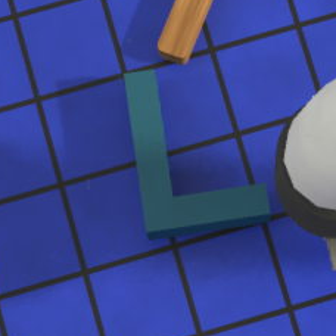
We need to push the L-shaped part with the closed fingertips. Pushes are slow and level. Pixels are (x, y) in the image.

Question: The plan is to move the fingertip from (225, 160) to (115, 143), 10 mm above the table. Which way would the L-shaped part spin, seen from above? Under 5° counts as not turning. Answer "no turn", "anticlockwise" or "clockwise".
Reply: anticlockwise
